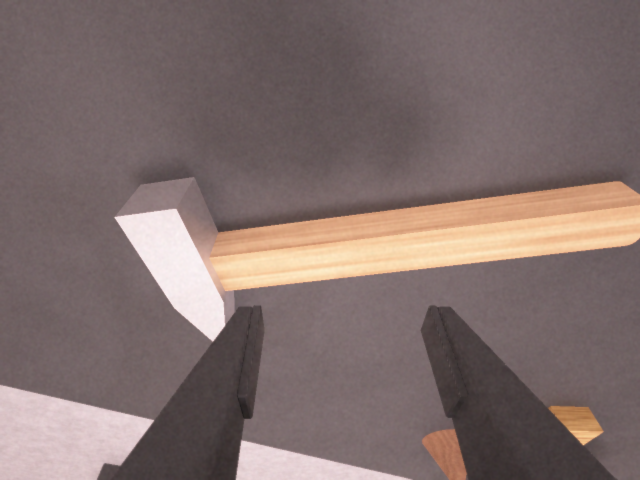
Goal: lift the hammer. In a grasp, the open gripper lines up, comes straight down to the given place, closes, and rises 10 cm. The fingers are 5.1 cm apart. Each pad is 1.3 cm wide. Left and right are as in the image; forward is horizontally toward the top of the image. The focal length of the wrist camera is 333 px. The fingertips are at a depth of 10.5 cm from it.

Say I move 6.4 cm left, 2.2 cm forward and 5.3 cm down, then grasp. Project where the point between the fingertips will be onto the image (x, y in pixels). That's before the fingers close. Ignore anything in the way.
(174, 175)

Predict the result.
A finger catches its edge, and pushes it aside.

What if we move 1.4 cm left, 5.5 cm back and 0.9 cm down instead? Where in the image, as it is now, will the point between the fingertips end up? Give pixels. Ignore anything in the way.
(306, 379)

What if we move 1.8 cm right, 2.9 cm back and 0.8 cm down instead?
(384, 347)

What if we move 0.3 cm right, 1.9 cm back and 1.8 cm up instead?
(354, 402)

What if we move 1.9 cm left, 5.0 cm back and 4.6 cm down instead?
(296, 306)

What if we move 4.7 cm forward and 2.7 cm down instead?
(344, 141)

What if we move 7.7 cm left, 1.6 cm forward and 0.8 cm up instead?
(58, 306)

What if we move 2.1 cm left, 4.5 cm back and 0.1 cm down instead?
(285, 384)

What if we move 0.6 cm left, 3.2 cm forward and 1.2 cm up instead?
(327, 270)
